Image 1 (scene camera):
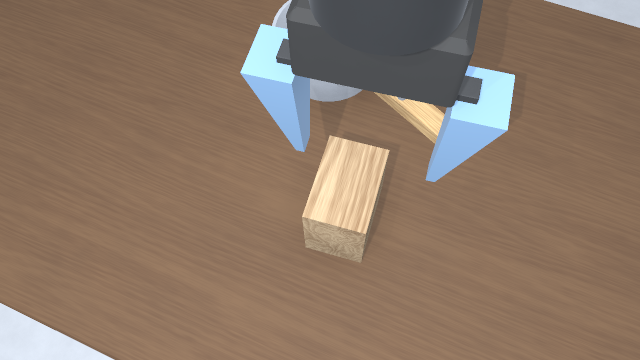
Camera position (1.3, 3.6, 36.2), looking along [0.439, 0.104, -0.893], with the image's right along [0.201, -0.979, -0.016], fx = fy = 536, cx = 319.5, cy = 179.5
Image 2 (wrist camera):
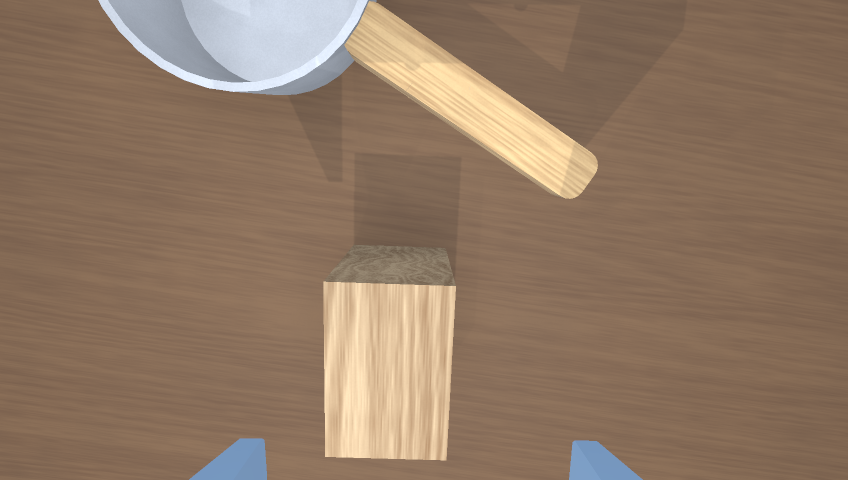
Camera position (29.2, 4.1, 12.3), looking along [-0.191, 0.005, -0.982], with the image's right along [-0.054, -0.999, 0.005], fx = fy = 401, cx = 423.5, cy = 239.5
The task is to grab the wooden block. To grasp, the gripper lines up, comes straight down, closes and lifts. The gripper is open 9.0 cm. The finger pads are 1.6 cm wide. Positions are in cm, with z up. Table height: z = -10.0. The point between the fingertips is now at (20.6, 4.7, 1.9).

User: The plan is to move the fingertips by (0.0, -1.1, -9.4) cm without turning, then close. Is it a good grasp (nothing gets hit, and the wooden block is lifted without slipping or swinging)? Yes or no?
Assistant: No
